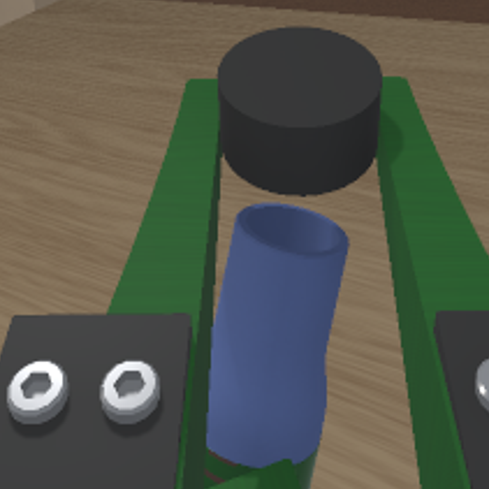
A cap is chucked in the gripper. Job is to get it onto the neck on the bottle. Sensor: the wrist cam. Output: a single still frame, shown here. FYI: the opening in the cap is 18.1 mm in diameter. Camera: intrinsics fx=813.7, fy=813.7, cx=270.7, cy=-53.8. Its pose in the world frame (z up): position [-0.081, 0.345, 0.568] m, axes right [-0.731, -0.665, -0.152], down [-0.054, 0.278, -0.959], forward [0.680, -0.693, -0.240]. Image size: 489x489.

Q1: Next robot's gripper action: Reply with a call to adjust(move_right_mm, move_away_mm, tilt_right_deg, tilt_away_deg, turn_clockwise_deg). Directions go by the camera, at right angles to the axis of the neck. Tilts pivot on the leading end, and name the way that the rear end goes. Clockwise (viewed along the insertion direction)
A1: adjust(1.8, 0.9, 8, 24, 0)
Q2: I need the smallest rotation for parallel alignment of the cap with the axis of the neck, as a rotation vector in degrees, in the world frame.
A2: [24, 6, 6]
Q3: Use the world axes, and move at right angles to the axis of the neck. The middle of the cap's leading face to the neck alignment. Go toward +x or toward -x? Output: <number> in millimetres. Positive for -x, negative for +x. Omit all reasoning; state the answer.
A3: 0.9
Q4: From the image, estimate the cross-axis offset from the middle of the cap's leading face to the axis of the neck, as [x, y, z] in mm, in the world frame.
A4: [-0.9, -1.6, -0.7]
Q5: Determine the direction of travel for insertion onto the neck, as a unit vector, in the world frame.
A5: [0.15, 0.34, -0.93]
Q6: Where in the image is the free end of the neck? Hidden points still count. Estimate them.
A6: [292, 227]
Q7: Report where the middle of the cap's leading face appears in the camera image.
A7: [298, 139]
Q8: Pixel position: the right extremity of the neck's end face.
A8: [349, 241]
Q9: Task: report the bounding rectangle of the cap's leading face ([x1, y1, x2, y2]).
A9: [220, 90, 377, 197]
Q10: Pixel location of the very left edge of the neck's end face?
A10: [236, 214]
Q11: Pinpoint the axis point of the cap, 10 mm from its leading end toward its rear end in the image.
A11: [299, 84]
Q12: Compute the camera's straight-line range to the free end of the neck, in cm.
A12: 12.6 cm
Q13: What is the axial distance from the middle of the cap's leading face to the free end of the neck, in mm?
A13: 13.4 mm
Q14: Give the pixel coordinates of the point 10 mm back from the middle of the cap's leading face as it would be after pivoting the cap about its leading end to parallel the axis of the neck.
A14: [312, 73]
